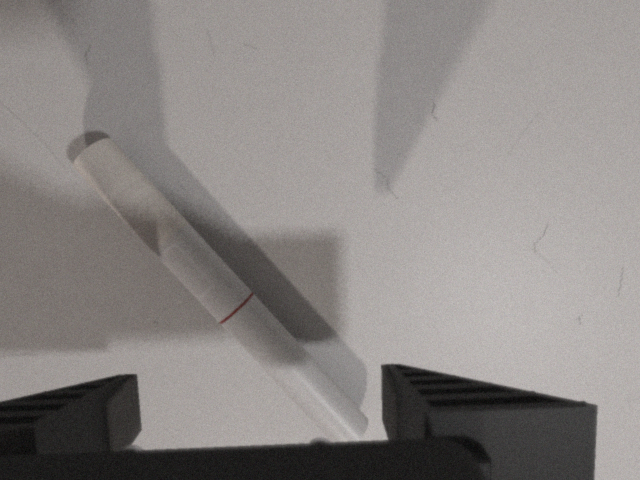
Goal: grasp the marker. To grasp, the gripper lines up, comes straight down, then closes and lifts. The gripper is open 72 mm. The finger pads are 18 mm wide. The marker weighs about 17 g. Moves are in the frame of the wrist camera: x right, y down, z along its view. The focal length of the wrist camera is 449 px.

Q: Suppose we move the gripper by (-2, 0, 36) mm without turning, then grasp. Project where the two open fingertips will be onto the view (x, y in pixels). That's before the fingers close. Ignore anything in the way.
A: (171, 367) and (362, 360)

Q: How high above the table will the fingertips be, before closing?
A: 7 mm

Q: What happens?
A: It's held firmly, and lifts cleanly.
